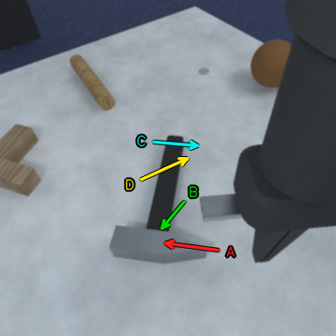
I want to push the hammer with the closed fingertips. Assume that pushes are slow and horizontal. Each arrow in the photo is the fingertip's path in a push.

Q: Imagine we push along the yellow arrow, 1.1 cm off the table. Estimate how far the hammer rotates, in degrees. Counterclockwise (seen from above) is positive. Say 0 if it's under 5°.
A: -18
